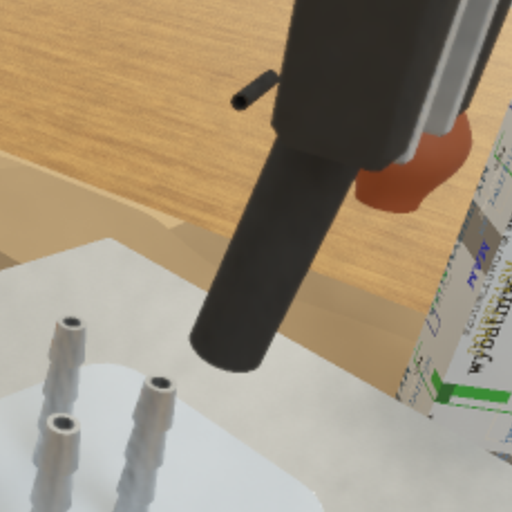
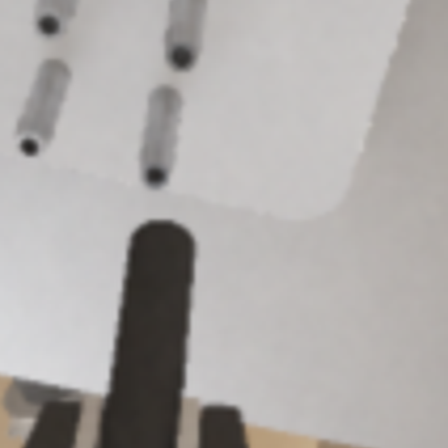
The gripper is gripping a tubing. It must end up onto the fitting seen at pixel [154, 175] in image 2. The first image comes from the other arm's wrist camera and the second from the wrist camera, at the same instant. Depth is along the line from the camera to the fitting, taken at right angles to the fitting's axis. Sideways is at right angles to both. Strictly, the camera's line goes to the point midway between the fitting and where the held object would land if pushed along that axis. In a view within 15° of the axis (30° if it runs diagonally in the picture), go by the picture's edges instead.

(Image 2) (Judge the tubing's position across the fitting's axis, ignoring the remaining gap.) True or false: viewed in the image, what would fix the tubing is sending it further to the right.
False
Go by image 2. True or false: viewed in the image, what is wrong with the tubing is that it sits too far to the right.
True
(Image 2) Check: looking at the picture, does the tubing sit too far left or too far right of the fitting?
Too far right
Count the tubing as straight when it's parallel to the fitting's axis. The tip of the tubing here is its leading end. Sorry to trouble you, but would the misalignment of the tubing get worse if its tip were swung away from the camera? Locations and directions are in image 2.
No
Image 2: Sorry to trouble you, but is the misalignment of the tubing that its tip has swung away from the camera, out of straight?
No
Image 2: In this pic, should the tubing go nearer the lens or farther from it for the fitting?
Nearer
